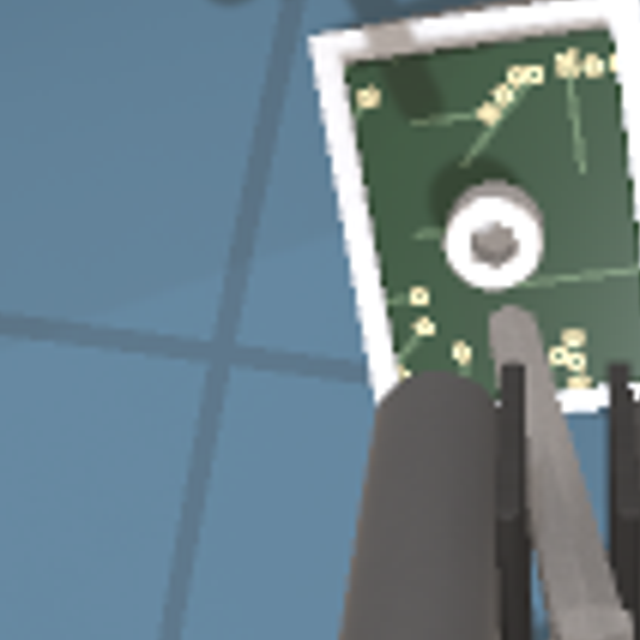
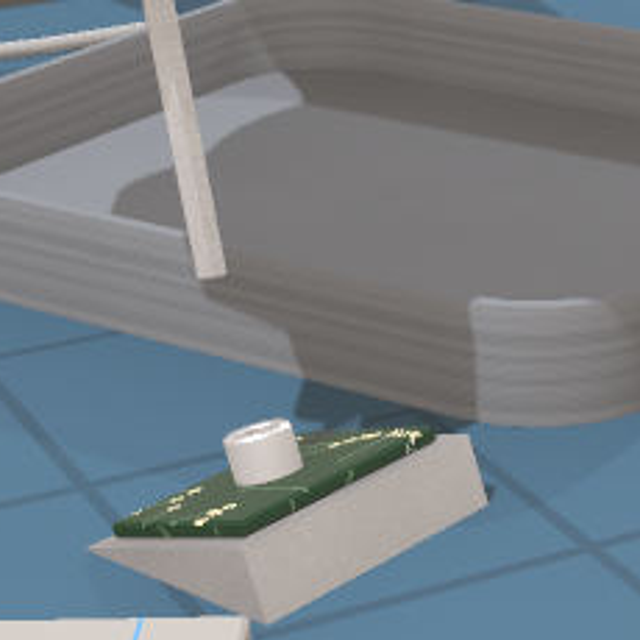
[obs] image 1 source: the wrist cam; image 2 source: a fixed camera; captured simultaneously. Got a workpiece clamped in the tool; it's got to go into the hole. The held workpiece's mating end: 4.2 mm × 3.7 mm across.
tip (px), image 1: (511, 326)
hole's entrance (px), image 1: (493, 245)
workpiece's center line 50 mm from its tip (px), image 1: (570, 561)
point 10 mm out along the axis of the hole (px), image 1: (488, 277)
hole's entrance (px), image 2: (255, 429)
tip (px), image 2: (211, 276)
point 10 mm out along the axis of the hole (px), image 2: (233, 355)
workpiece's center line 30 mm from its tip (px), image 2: (163, 29)
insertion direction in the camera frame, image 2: [0.24, 0.90, 0.35]
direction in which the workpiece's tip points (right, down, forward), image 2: [0.13, 0.91, 0.39]
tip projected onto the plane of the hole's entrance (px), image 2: (259, 432)
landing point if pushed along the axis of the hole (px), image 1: (518, 255)

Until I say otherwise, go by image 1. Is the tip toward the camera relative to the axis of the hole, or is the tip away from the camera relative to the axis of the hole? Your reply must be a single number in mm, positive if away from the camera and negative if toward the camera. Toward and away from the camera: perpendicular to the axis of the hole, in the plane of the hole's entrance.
1

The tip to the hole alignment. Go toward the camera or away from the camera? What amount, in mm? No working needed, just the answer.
toward, 1 mm

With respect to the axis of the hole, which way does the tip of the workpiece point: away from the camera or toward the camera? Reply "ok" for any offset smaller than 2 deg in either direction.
away

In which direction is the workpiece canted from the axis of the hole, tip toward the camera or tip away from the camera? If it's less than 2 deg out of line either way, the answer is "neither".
away

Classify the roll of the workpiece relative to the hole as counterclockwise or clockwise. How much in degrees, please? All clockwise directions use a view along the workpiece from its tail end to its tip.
Unclear from this view: somewhere between 15 deg clockwise and 16 deg counterclockwise. A closer look or another angle would help.

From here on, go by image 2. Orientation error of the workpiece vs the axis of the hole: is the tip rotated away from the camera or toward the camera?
away

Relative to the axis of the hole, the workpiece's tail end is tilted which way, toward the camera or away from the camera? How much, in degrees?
toward, 3 deg
